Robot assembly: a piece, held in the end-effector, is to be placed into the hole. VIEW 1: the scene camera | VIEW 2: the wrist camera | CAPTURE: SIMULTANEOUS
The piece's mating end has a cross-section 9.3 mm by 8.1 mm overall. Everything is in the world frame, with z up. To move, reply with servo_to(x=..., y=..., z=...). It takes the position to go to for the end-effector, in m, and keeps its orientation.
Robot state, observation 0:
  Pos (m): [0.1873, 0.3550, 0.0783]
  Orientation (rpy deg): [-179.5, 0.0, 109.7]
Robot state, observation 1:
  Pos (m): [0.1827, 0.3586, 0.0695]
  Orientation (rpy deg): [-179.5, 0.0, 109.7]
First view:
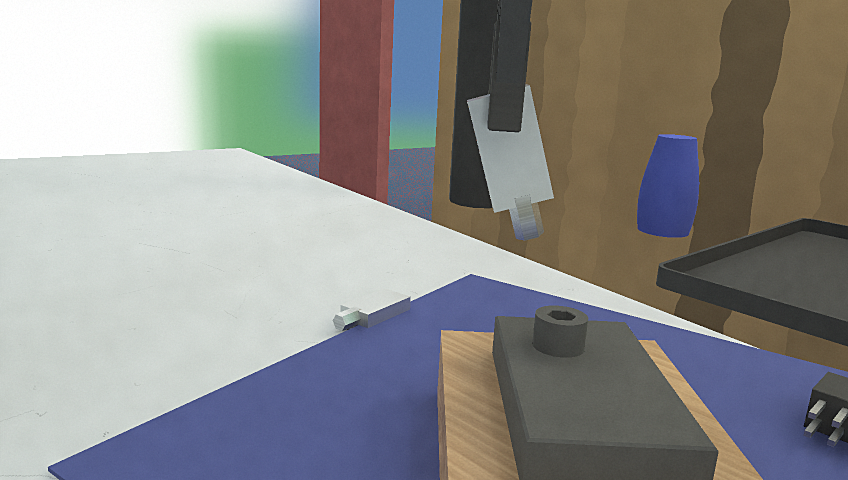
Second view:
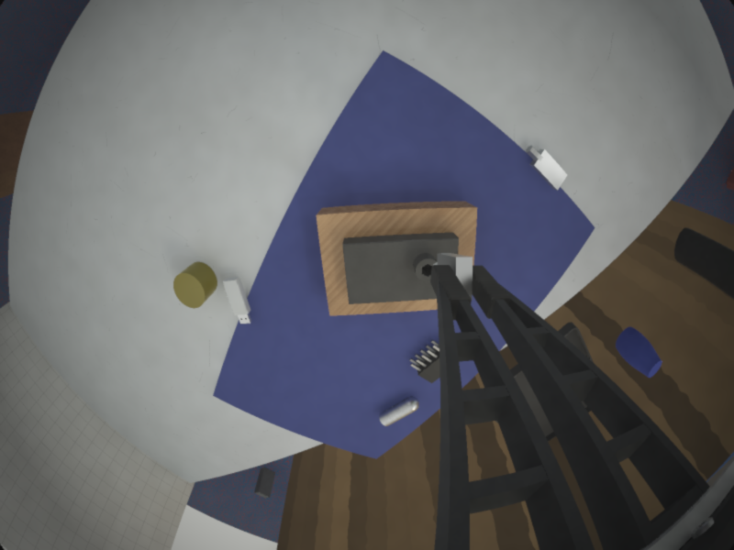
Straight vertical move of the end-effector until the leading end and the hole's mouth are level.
servo_to(x=0.1827, y=0.3586, z=0.0430)
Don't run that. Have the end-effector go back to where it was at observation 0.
servo_to(x=0.1873, y=0.3550, z=0.0783)
